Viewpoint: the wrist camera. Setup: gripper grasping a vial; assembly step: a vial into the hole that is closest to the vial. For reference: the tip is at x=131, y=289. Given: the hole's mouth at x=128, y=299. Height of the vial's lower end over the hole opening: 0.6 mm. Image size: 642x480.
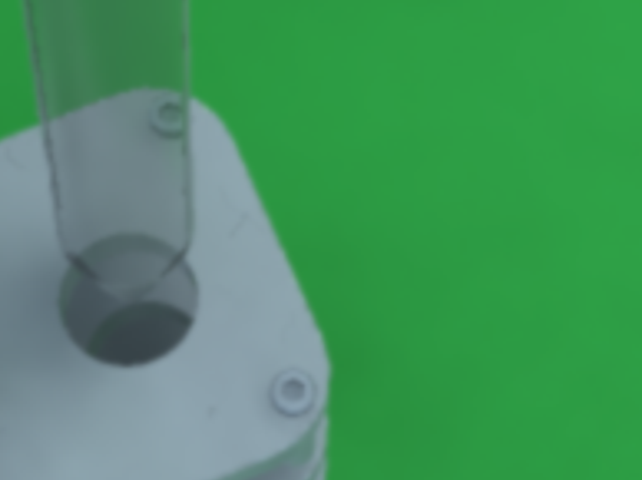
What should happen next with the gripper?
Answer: Tilt the vial's top 6° left and 12° to the near side, pivoting on its tip. Shift the vial 0.0007 m left and 0.0008 m to the near side. Then push it straight in.
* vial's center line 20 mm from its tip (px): x=122, y=189
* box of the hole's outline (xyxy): [58, 232, 198, 366]
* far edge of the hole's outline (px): x=108, y=236
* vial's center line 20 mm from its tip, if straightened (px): x=113, y=229
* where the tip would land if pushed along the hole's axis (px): x=132, y=291
